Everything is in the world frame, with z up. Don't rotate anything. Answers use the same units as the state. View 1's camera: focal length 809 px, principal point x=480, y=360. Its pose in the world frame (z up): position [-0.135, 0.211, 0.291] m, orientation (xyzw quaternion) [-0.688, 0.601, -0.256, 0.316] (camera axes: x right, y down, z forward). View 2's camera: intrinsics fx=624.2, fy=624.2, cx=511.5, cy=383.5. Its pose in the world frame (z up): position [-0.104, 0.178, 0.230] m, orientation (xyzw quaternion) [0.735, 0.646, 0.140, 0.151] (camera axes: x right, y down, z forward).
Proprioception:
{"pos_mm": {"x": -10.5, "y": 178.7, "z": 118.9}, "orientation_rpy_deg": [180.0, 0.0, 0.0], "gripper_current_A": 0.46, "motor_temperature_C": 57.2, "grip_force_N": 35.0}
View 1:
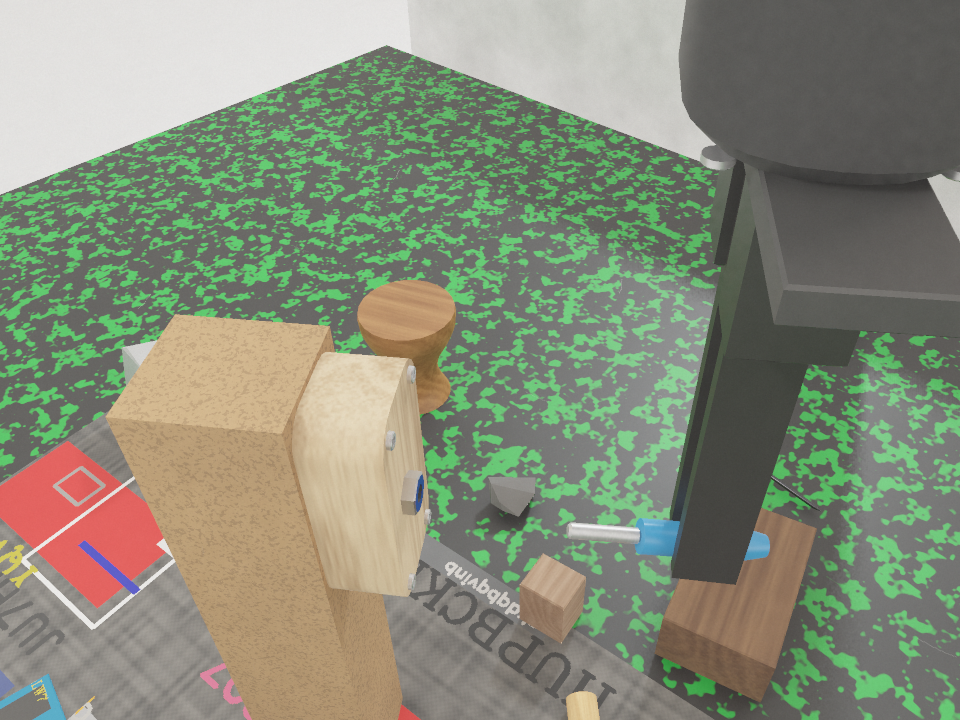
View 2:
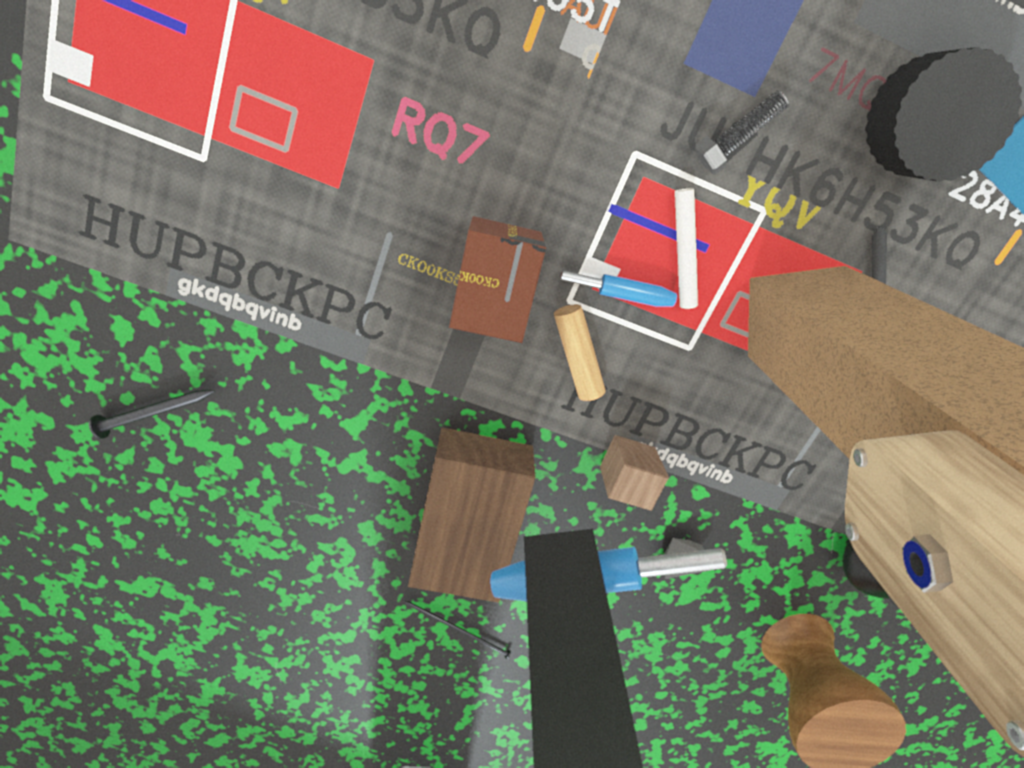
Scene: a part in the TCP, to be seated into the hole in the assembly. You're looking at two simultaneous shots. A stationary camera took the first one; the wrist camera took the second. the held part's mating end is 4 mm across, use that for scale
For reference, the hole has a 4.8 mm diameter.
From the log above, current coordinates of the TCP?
{"x": -10.5, "y": 178.7, "z": 118.9}
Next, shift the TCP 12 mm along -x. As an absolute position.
{"x": -22.5, "y": 178.7, "z": 118.9}
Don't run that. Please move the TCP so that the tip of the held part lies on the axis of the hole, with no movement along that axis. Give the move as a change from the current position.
{"x": 4.8, "y": 0.0, "z": 2.5}
